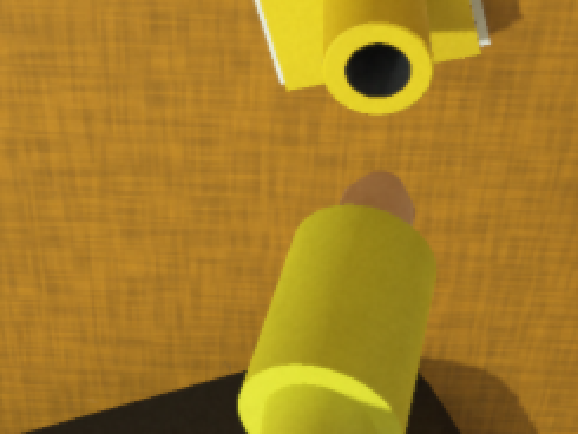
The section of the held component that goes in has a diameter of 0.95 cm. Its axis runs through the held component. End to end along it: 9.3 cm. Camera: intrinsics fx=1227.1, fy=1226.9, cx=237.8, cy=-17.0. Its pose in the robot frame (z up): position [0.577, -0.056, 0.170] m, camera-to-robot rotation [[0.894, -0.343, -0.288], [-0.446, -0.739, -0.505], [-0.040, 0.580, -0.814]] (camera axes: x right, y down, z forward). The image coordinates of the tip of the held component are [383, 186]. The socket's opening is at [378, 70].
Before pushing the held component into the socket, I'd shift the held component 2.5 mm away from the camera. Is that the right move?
Not yet. That move goes the wrong way. Swing the held component's rear end 12° right, pivoting on its leading end. Move the held component 2.5 mm toward the camera. Then guide it straight in.

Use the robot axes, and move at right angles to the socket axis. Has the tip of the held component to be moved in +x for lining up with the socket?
Yes

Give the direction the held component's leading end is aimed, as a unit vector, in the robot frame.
[0.19, -0.14, -0.97]

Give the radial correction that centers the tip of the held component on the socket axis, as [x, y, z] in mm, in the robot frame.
[1.0, 2.3, -0.2]
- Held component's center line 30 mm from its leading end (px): [335, 365]
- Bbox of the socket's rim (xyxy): [344, 42, 411, 98]
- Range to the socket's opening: 18.0 cm
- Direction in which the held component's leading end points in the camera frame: [0.27, -0.53, 0.81]
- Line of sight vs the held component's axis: 43°
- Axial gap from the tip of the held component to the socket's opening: 23.3 mm
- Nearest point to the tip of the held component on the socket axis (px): [383, 171]
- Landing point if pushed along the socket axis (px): [378, 85]
